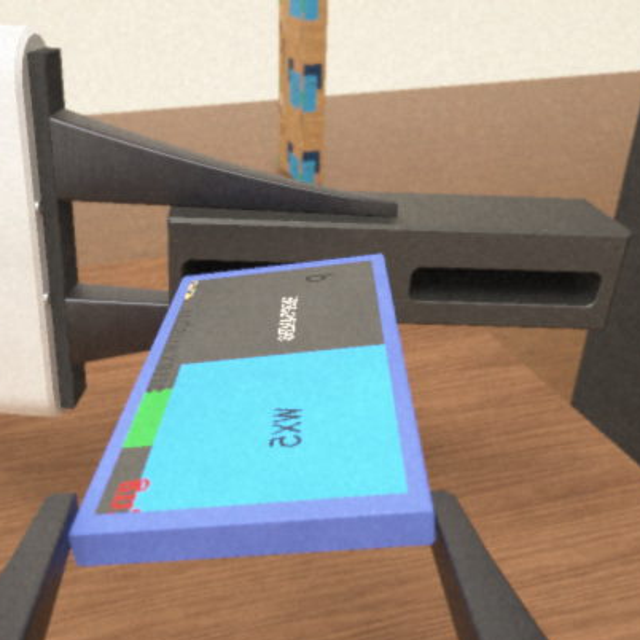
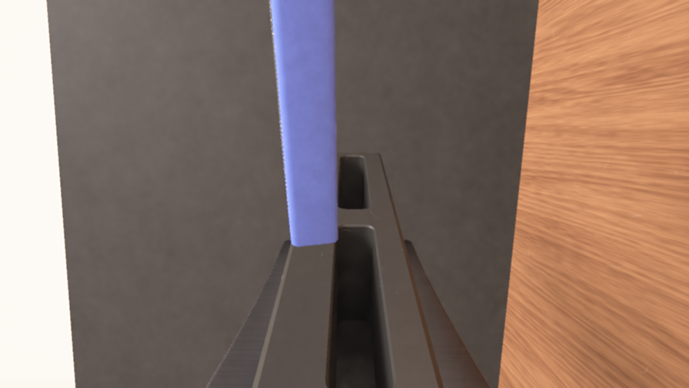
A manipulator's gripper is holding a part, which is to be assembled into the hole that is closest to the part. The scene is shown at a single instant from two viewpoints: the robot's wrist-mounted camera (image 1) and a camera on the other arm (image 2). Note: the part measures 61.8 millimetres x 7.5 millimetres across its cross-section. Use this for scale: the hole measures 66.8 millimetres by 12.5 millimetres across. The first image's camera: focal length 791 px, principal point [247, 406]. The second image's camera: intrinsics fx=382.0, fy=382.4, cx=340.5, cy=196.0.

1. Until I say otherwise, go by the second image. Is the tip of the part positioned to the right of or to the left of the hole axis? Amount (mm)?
13.2 mm left
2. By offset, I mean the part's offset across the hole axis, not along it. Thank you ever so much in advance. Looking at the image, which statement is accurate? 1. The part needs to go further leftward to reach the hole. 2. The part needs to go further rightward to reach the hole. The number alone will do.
2
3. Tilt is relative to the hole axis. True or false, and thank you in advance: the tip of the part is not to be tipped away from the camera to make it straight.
True
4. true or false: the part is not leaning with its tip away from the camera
false
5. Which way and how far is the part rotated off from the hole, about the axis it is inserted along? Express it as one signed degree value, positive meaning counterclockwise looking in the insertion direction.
+11°
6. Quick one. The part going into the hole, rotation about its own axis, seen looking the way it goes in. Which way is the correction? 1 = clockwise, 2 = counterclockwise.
1
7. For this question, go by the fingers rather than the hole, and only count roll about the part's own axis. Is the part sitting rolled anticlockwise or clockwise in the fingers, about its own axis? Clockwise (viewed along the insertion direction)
Anticlockwise
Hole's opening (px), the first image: [277, 280]
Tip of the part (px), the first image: [282, 276]
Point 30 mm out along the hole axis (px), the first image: [281, 313]
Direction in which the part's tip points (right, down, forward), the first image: [0.09, -0.49, 0.87]
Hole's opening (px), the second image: [357, 284]
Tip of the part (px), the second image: [300, 167]
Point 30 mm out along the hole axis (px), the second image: [358, 176]
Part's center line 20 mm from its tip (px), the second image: [294, 77]
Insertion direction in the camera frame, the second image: [0.01, 0.92, 0.40]
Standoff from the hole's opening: 32.3 mm
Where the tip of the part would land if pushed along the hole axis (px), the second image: [306, 285]
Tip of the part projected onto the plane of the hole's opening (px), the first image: [278, 243]
